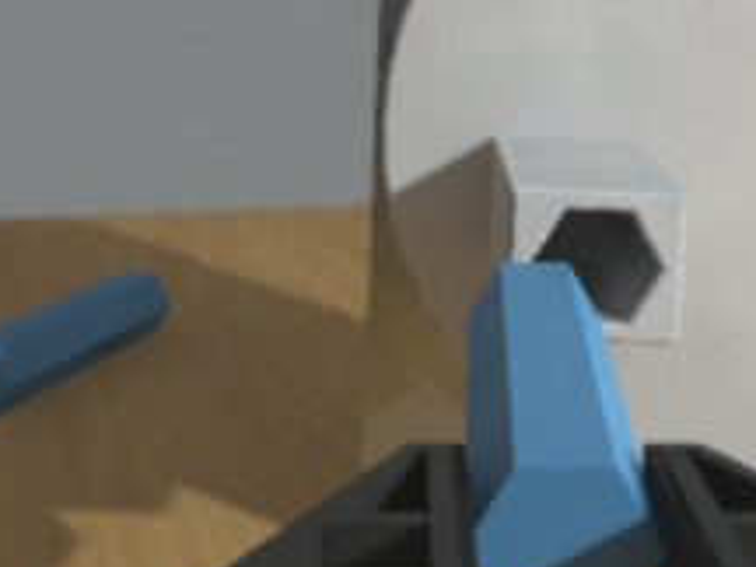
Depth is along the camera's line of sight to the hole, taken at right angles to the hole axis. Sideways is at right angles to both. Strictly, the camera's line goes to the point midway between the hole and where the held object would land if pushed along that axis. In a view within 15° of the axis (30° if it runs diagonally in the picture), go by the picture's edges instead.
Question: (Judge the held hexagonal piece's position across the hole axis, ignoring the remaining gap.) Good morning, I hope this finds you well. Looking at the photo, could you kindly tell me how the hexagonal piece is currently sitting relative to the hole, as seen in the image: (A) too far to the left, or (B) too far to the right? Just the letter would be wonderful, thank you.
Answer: A
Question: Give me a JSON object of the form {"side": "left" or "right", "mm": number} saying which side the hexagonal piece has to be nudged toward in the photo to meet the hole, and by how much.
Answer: {"side": "right", "mm": 8.2}
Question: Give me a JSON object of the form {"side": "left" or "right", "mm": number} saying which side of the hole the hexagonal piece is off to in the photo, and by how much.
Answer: {"side": "left", "mm": 8.2}
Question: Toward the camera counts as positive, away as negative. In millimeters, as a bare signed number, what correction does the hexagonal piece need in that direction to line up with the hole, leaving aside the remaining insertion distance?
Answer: 1.7
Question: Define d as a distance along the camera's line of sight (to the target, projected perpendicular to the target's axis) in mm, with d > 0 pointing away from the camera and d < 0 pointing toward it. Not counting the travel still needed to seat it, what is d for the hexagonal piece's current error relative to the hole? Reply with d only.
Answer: 1.7
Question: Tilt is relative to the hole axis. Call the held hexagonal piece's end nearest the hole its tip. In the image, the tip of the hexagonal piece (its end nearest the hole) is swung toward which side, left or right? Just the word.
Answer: right
